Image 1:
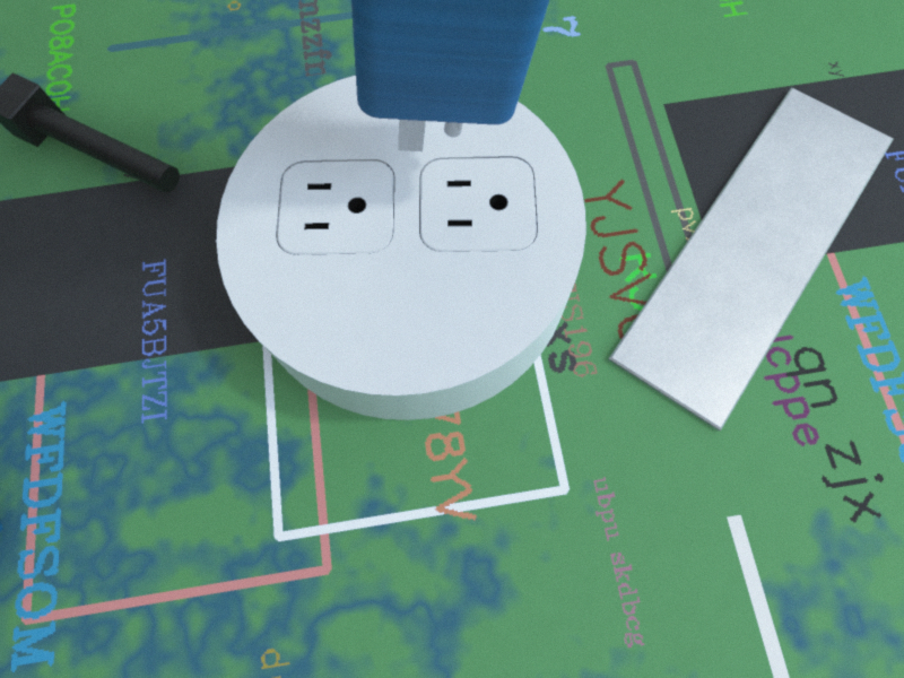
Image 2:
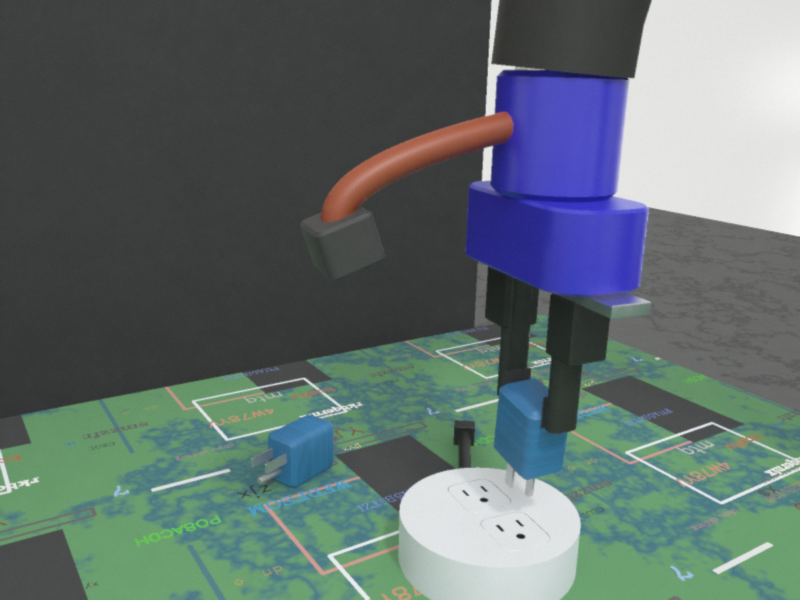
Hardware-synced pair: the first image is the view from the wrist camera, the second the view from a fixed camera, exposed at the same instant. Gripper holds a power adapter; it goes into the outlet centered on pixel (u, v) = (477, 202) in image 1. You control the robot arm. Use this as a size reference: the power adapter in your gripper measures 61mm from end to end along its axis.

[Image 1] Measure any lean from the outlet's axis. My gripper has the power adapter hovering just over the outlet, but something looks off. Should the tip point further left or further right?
Further right.

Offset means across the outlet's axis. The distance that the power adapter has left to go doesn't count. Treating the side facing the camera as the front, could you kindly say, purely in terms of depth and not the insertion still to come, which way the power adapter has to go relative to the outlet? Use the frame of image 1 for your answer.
Toward the front

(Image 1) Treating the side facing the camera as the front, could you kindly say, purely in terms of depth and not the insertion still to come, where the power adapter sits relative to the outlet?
Behind it

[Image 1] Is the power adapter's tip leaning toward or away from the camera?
It's leaning away from the camera.

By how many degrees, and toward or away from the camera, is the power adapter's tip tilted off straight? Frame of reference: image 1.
2.3 degrees, away from the camera.
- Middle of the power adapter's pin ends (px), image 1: [430, 129]
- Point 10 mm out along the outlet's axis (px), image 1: [478, 182]
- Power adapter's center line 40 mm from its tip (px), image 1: [444, 8]
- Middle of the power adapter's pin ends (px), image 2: [523, 488]
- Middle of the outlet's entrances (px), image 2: [514, 530]
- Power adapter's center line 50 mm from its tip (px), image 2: [532, 412]
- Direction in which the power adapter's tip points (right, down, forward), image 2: [-0.04, 0.91, 0.40]
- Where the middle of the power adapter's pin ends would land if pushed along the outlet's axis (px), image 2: [521, 514]
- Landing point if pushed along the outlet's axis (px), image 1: [433, 167]

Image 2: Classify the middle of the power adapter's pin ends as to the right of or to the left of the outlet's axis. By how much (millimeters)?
Right, 2.7 mm

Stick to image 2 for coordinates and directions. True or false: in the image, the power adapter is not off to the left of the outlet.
True

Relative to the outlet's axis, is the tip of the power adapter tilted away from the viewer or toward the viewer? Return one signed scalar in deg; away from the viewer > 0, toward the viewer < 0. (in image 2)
7.1

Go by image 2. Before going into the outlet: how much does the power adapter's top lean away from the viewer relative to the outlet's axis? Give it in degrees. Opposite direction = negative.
-7.1
